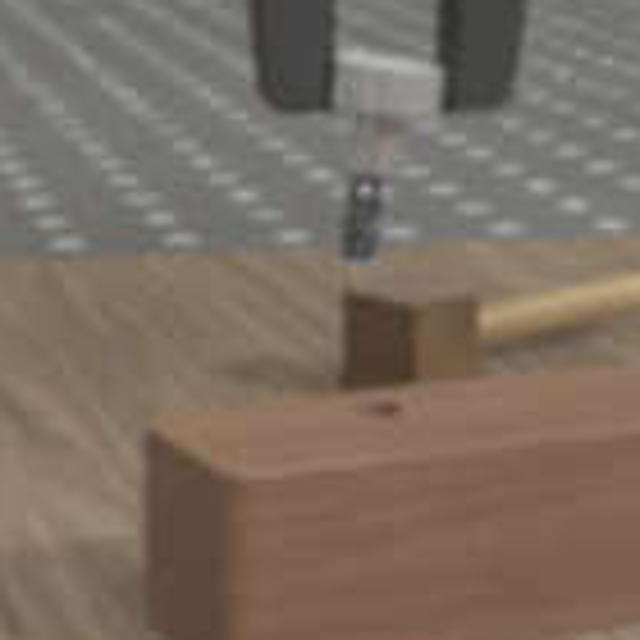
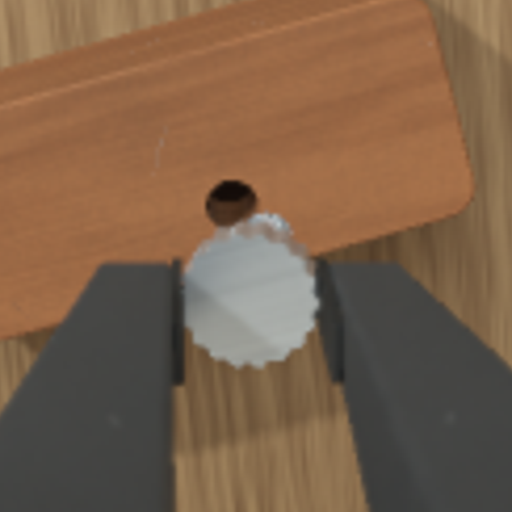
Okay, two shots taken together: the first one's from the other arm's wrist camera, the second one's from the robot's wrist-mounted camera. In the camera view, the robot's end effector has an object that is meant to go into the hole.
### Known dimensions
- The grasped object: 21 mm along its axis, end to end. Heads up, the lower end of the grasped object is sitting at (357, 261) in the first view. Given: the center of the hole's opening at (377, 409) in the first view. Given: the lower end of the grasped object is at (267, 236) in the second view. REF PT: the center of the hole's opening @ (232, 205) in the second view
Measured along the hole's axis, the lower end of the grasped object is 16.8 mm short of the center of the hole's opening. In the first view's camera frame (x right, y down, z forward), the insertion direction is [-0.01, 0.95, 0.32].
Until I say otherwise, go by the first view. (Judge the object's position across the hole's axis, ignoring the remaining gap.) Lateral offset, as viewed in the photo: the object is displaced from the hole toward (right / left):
Left
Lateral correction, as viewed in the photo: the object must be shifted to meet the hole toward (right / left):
Right
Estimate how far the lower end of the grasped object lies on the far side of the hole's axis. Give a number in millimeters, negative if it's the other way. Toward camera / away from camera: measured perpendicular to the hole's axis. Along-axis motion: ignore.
-2
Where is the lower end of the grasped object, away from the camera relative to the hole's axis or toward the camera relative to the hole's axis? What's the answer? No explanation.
toward
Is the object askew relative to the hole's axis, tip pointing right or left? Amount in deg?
left, 8°
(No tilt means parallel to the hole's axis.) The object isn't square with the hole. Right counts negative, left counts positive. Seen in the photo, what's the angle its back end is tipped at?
-8°
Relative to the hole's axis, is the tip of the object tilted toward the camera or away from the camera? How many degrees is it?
toward, 1°
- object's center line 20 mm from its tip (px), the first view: (386, 73)
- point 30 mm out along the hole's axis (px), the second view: (244, 292)
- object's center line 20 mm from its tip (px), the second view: (249, 297)
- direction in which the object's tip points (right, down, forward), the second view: [0.13, -0.18, 0.98]
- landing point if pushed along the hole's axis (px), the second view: (259, 192)
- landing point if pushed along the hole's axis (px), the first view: (354, 413)
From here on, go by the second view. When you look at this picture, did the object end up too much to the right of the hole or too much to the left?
right
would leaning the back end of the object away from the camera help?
yes
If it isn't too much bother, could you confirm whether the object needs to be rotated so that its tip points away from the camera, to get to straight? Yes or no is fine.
No
